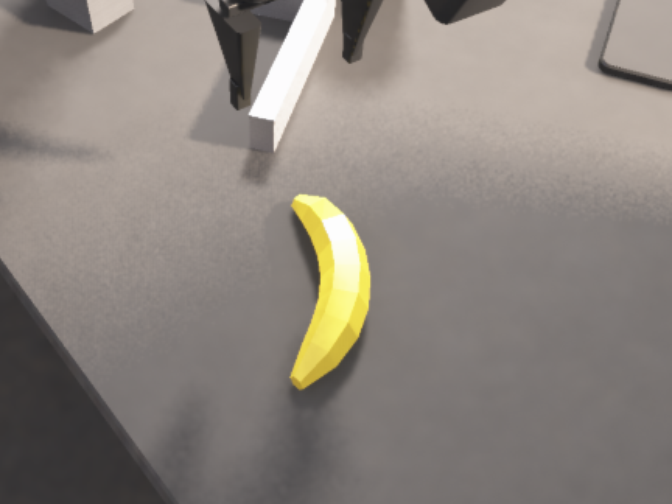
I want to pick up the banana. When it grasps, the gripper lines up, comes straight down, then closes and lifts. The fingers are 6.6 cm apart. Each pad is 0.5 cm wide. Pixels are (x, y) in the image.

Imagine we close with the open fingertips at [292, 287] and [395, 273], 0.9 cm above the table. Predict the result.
It's held firmly, and lifts cleanly.
